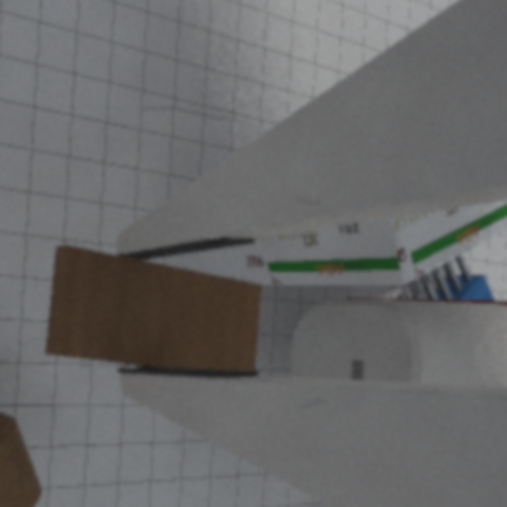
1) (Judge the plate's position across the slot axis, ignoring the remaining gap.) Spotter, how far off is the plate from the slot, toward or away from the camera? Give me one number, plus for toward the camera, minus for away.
+7 mm

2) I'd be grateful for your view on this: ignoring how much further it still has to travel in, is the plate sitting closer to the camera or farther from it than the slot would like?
closer

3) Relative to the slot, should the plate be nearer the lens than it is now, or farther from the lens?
Farther

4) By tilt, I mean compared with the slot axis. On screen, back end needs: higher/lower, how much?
Lower, 6°

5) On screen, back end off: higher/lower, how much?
Higher, 6°

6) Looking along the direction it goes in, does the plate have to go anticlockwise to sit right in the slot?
No

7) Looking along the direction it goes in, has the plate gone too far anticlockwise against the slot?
Yes

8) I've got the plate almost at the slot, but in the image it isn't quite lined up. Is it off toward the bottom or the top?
top

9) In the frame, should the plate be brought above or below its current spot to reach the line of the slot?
Below
